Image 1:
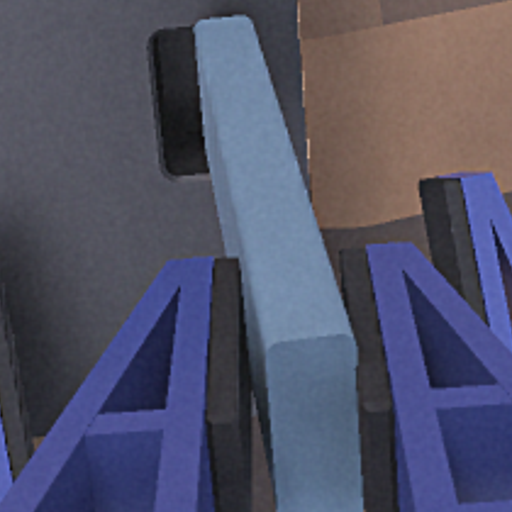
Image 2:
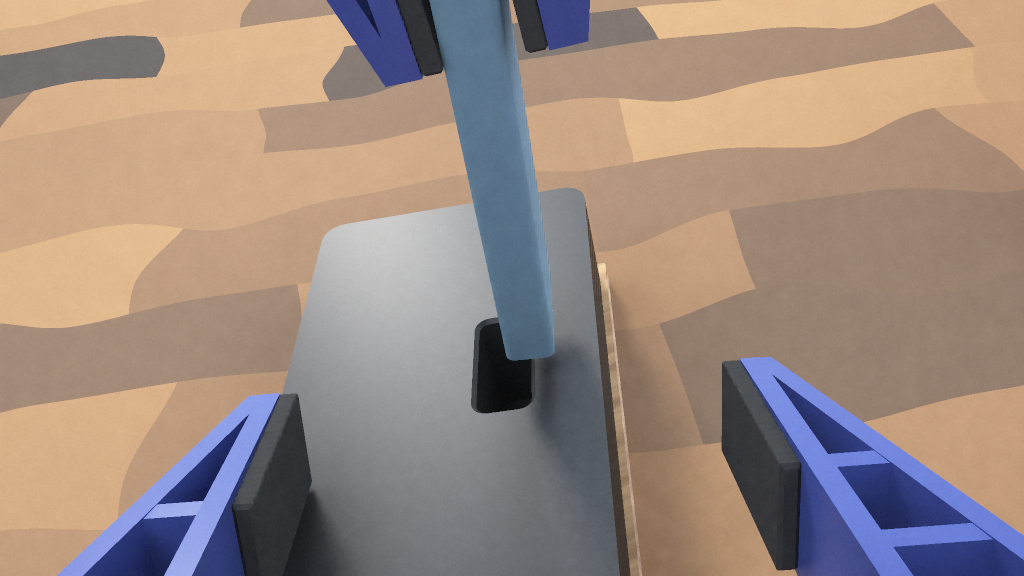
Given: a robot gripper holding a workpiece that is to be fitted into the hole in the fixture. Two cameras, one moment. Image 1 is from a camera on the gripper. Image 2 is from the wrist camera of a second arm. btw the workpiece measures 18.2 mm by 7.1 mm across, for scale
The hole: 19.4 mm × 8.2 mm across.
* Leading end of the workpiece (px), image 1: (228, 87)
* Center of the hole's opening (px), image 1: (190, 105)
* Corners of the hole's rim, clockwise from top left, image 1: (150, 34), (216, 28), (229, 173), (165, 179)
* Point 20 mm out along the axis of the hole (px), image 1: (190, 159)
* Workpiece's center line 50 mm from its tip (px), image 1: (282, 301)
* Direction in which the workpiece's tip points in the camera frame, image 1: [-0.14, -0.41, 0.90]
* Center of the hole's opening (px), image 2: (503, 361)
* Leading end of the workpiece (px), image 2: (529, 312)
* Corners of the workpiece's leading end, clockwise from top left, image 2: (505, 271), (550, 266), (555, 356), (506, 361)
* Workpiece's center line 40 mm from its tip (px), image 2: (488, 87)
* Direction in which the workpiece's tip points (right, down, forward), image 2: [0.14, 0.69, 0.71]
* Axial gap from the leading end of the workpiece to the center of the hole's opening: 5.7 mm
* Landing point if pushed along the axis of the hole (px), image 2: (536, 339)
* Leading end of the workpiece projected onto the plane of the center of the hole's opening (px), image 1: (227, 73)
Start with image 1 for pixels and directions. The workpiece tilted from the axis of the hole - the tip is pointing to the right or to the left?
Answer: Left
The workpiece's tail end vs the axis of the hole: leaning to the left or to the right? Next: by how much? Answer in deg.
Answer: Right, 4 degrees
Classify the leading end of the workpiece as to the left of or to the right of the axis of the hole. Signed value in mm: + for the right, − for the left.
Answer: 4.8
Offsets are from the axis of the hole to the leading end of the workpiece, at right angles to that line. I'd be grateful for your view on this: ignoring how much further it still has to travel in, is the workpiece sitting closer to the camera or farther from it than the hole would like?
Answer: closer
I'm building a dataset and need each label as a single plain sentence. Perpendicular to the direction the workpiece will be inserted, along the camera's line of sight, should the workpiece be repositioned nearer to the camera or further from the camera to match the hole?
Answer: It should be repositioned further from the camera.
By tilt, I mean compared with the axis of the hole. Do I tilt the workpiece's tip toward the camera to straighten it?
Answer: No.
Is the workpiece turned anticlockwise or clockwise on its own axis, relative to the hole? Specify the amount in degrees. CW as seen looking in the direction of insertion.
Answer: 0 degrees
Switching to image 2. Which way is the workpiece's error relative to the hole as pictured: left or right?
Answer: Right
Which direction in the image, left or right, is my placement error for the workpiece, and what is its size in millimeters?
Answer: Right, 5.6 mm
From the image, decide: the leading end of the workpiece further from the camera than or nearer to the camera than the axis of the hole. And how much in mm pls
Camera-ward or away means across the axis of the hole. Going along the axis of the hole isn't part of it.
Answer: Further, 2.8 mm
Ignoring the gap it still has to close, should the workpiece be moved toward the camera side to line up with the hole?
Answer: Yes
